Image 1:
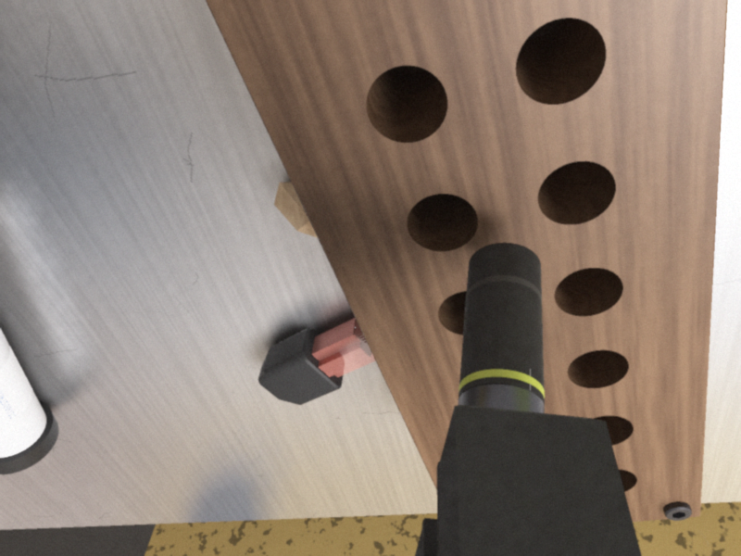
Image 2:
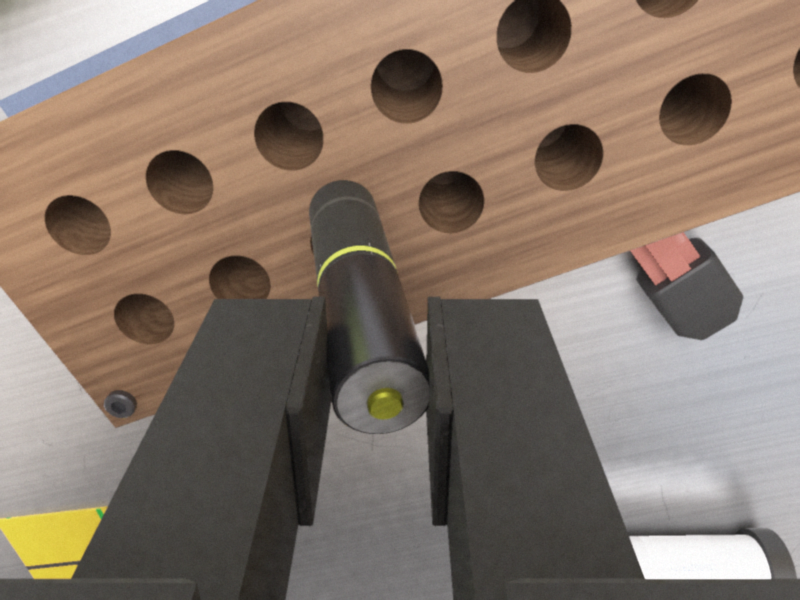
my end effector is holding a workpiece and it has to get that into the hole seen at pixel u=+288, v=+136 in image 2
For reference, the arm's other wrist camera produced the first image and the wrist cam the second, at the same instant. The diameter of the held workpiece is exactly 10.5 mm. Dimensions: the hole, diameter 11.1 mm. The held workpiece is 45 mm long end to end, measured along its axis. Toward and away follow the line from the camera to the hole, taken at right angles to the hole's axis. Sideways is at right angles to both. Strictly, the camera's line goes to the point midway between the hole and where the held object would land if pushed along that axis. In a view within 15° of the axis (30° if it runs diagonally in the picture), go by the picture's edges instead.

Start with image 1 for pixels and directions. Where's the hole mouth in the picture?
(576, 194)
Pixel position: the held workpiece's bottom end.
(504, 265)
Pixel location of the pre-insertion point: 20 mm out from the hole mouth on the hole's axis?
(606, 283)
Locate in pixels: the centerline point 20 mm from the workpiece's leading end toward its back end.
(501, 382)
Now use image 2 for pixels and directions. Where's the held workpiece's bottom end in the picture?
(342, 210)
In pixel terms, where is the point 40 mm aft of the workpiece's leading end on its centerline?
(378, 374)
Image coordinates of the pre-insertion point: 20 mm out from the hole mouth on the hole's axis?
(266, 177)
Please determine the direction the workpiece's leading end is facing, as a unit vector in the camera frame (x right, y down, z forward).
[-0.17, -0.56, 0.81]
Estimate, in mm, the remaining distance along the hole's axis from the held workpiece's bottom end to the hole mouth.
7.5 mm
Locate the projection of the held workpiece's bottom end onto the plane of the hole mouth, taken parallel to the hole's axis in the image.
(345, 193)
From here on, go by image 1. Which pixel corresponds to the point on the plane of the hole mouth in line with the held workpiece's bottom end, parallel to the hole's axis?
(499, 235)
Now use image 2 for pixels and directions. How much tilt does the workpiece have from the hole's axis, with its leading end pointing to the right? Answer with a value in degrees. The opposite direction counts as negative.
-11
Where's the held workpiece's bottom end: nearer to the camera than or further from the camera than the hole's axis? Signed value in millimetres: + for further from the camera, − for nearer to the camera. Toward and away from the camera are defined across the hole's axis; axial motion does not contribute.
+5.5
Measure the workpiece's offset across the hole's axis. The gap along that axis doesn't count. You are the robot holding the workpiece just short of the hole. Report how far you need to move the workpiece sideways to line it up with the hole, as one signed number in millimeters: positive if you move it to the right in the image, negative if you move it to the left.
-11.7 mm
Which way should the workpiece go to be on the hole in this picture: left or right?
left
